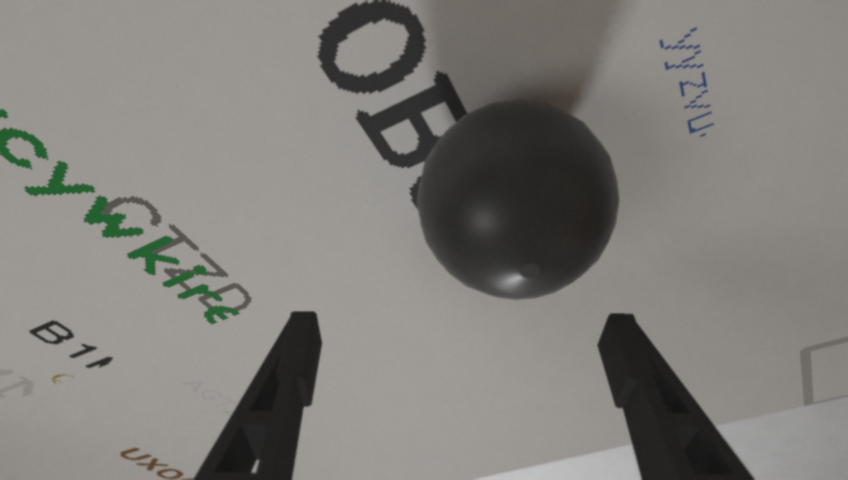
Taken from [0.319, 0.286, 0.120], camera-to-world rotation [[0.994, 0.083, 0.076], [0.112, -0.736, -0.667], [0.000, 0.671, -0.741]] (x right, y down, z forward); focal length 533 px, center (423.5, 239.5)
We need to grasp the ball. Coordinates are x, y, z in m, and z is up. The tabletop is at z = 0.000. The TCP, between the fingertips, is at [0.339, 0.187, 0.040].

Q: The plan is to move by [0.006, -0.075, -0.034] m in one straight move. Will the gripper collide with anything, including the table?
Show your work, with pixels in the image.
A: Path of the gripper's tip: [461, 328] to [440, 380]
Height above the table: 0.040 m to 0.006 m
Nothing is in the way.
Answer: No.

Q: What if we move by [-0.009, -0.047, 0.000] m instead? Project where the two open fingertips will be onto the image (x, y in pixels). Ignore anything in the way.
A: [291, 425] and [518, 426]

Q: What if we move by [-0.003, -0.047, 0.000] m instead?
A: [312, 426] and [538, 427]

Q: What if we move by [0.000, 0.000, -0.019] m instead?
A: [332, 270] and [585, 271]
